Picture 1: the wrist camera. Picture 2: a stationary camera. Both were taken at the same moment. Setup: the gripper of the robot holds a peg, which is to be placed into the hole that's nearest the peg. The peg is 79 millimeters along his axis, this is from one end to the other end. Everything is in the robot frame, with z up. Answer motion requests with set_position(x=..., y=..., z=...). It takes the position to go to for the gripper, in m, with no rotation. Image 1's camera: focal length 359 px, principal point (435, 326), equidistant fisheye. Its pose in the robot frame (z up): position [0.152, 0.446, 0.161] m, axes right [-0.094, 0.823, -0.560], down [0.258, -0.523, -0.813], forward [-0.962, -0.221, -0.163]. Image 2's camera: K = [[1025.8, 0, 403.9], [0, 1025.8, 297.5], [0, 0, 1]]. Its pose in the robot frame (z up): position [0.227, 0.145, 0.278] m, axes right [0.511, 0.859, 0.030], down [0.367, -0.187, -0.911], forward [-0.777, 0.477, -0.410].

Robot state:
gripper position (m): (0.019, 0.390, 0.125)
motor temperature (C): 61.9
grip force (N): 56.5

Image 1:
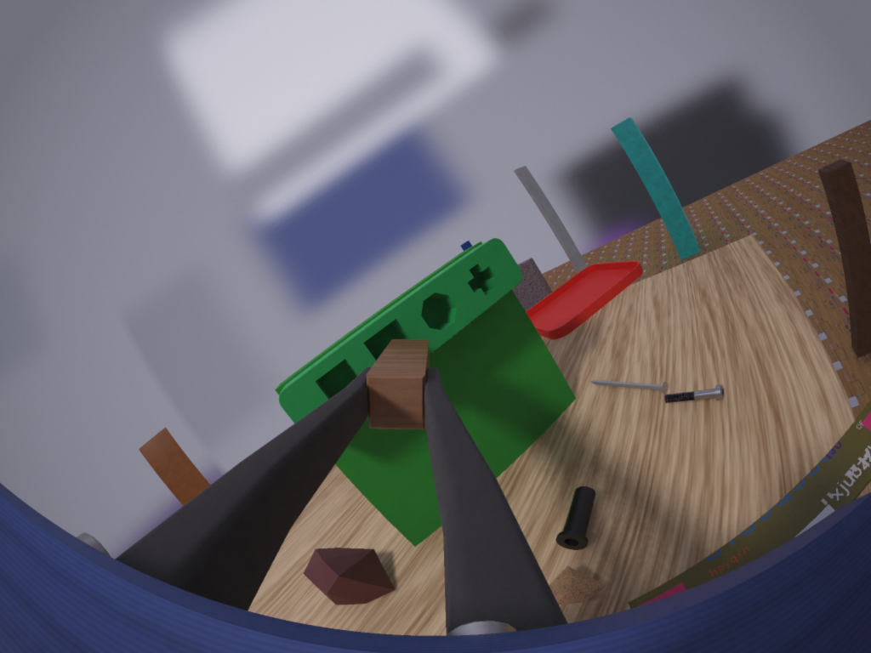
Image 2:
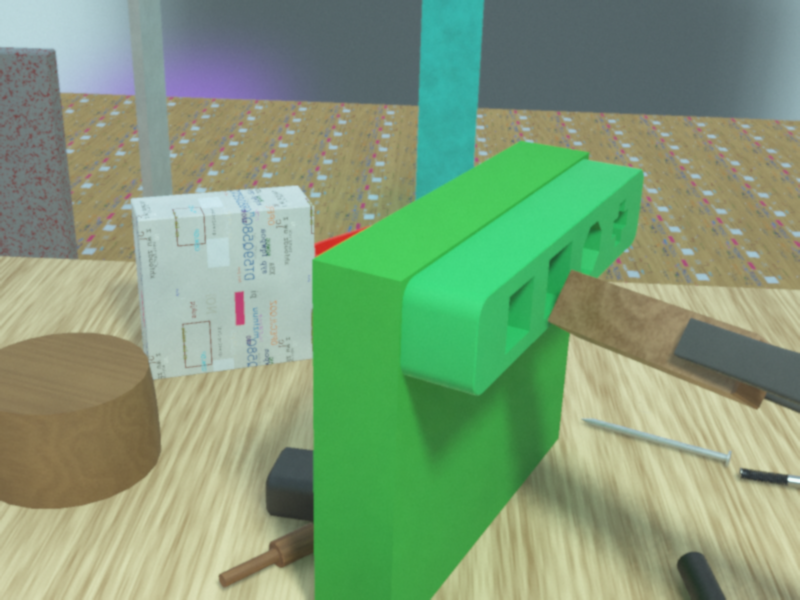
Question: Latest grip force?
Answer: 56.5 N

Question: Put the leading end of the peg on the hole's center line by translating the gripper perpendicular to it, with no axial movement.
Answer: set_position(x=0.021, y=0.386, z=0.135)
